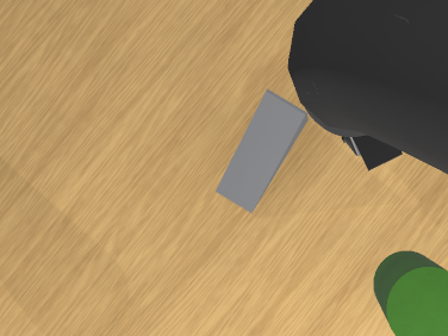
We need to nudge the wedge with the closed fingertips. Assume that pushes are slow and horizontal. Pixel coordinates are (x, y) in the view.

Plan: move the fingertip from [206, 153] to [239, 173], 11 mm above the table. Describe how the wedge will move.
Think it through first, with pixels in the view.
In the view, it goes mostly right.
The center of mass is at [268, 139].
The push's line passes below the center of mass.
Pushing right, below the center of mass, turns it counterclockwise.
Answer: It slides, and turns counterclockwise by about 25° (seen from above).
